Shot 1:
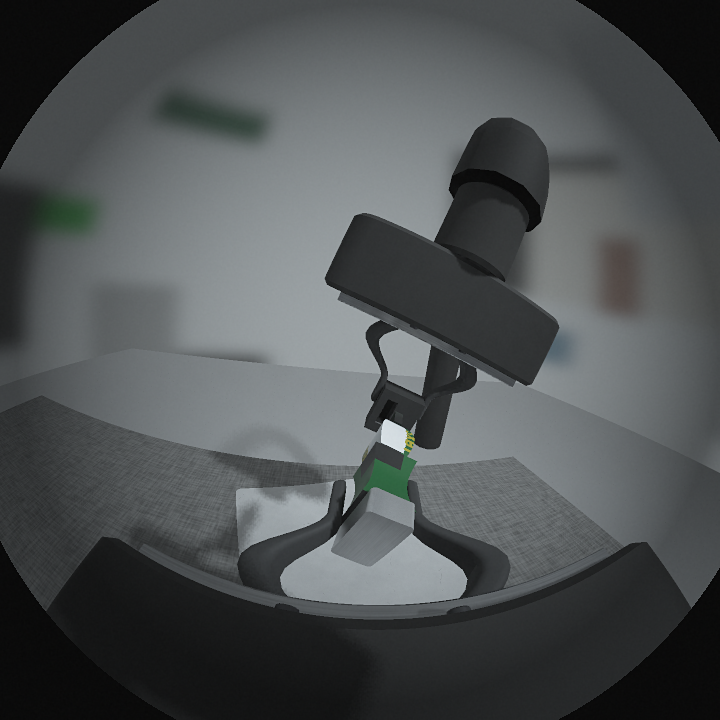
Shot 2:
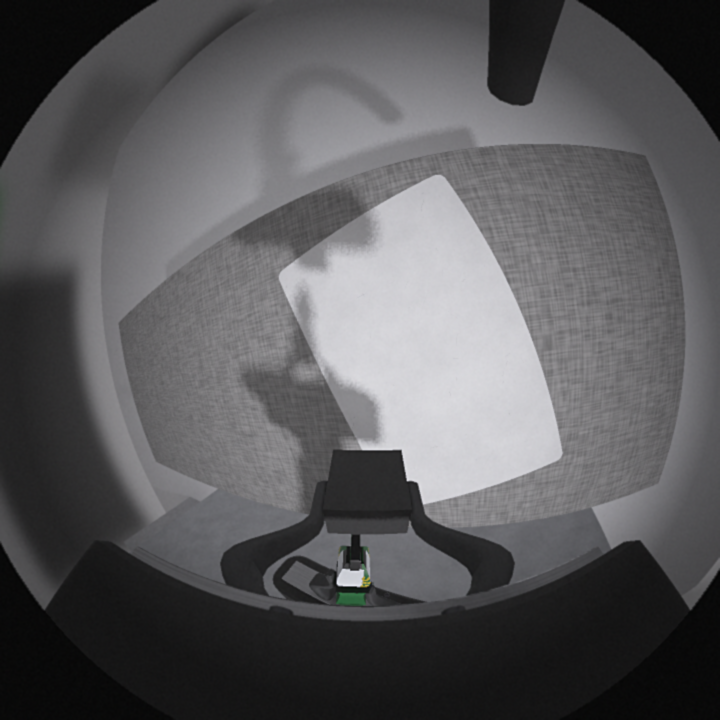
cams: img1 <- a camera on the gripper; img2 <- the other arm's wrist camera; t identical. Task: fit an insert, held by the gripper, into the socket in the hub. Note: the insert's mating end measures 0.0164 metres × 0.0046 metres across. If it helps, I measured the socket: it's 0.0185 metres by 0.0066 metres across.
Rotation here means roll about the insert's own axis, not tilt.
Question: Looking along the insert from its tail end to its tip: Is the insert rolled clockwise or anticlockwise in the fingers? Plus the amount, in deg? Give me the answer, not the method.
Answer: clockwise, 27 degrees
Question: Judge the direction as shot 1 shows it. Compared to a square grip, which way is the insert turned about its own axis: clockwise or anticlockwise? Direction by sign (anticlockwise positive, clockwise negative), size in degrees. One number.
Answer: -27
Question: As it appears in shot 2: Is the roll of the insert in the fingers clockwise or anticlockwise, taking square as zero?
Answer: anticlockwise
